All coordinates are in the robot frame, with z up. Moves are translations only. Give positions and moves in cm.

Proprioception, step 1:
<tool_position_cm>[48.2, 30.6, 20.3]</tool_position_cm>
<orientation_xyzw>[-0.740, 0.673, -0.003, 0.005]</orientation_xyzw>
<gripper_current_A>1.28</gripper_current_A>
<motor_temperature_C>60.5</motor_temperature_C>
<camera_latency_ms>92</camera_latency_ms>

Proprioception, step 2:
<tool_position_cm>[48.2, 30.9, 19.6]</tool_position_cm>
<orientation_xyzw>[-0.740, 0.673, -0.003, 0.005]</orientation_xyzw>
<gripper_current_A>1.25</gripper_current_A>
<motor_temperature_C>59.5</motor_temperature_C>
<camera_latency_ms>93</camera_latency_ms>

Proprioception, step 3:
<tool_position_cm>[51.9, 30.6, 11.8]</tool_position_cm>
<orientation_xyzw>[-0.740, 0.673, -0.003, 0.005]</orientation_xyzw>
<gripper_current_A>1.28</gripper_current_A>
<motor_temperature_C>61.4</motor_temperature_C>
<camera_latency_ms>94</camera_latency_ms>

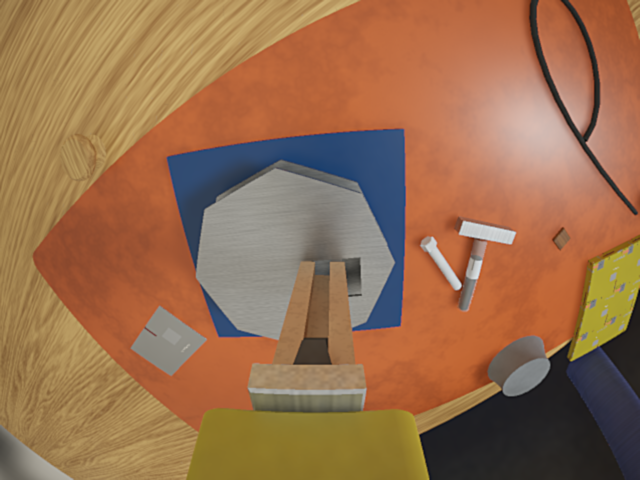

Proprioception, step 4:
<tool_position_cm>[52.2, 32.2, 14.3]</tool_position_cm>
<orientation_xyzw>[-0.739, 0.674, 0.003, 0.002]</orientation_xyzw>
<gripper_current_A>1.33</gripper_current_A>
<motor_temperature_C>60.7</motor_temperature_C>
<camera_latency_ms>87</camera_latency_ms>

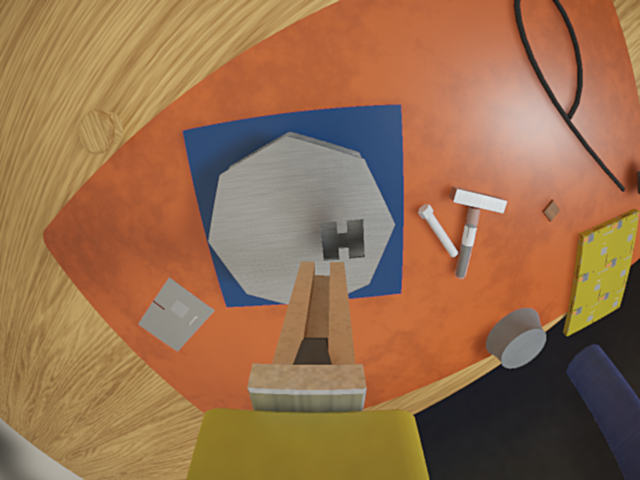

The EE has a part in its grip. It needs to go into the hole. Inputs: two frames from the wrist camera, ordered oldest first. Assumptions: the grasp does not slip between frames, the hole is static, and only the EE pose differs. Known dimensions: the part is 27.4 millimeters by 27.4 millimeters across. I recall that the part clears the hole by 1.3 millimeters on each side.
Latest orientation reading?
[-0.739, 0.674, 0.003, 0.002]
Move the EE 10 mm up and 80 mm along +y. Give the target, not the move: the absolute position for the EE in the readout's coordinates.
[52.2, 40.2, 15.3]
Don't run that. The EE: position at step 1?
[48.2, 30.6, 20.3]
